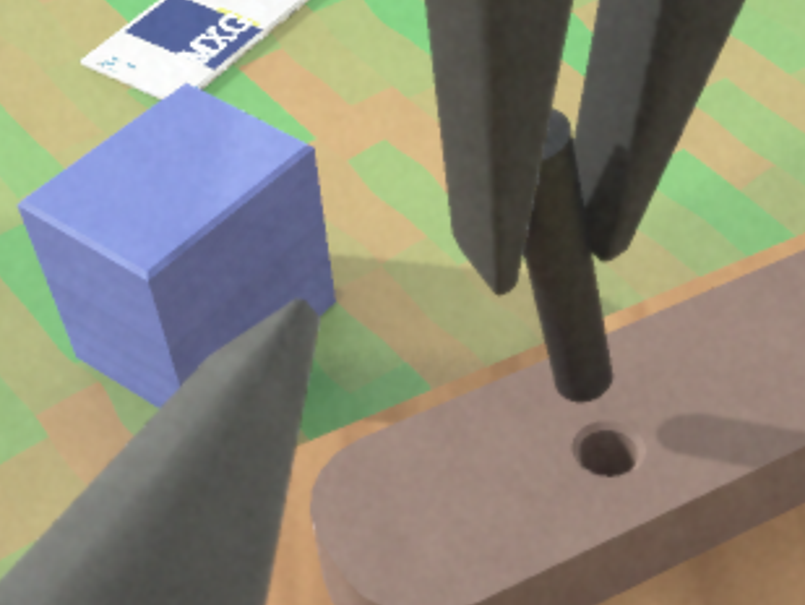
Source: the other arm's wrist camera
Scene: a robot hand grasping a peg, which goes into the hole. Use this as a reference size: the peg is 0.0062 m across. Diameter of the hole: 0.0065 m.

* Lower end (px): [583, 378]
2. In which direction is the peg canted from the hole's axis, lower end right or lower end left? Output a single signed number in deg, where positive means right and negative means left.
10.3
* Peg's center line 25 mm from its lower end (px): [547, 201]
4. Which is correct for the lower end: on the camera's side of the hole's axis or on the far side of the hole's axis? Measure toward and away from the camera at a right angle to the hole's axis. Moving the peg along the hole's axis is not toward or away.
Far side
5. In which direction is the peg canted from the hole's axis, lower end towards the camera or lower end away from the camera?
Away
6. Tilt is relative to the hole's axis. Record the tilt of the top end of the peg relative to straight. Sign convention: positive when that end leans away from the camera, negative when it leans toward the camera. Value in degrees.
-7.2°
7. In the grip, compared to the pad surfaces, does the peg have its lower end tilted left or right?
Right
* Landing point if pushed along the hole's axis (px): [580, 419]
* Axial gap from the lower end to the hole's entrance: 6 mm
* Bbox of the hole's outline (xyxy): [578, 425, 638, 472]
